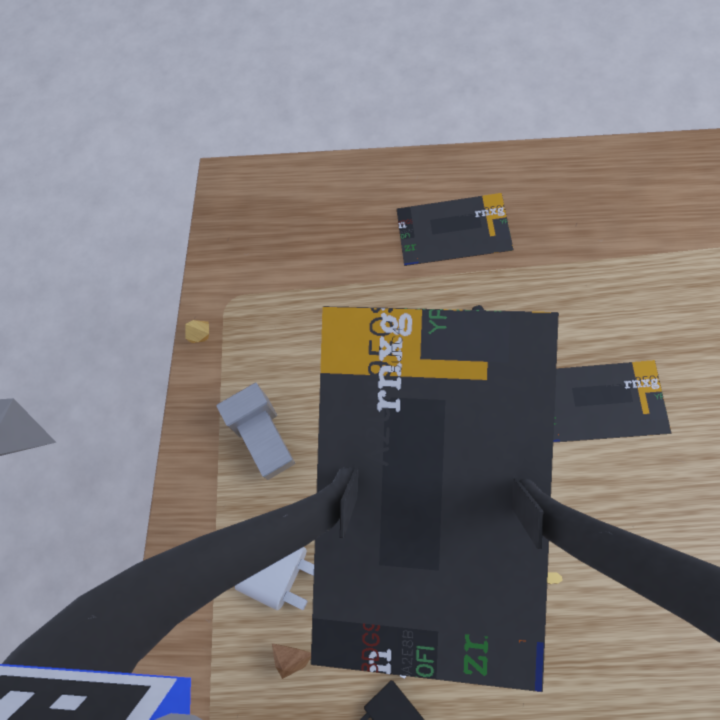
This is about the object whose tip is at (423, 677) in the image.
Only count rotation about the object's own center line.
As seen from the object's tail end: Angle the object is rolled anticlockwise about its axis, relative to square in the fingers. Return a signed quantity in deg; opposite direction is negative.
-6
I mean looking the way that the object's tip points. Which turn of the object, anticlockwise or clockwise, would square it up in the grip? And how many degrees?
6° anticlockwise
